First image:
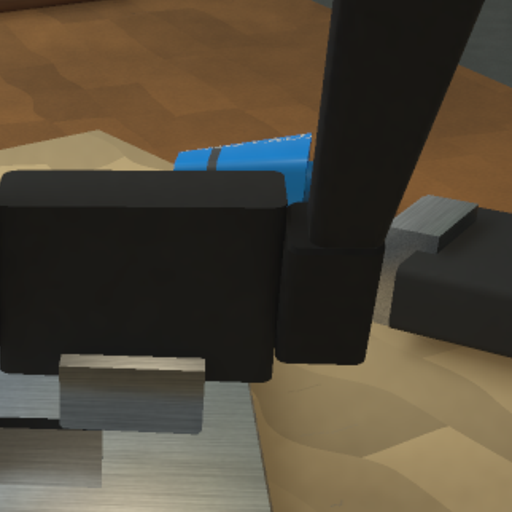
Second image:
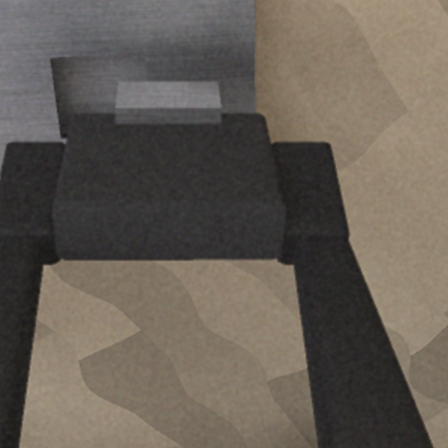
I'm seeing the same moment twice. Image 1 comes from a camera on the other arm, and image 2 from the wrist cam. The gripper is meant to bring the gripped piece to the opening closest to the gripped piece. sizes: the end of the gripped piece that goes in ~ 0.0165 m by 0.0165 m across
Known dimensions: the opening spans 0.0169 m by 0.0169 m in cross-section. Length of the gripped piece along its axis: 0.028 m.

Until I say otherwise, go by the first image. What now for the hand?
Swing the gripped piece's tail end 3° away from the camera, pivoting on its tip. Roll it 3° counterclockwise, as seen from its tail end. Shift the gripped piece 12 mm left and 1 mm away from the camera. Then guide it straight in.
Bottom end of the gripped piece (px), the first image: x=133, y=397
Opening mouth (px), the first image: x=36, y=450
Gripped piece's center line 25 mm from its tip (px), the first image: x=137, y=208
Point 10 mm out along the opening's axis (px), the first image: x=36, y=381
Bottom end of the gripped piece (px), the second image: x=168, y=121
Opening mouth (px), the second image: x=101, y=96
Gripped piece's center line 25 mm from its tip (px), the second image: x=169, y=218
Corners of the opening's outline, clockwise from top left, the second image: x=49, y=57, x=144, y=52, x=150, y=133, x=60, y=138
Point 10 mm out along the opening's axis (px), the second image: x=97, y=125
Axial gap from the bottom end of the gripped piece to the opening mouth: 9 mm
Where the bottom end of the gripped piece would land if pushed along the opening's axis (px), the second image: x=167, y=96
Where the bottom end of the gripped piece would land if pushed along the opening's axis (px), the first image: x=130, y=456
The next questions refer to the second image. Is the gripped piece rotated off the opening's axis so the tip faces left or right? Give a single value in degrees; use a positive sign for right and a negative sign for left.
+1
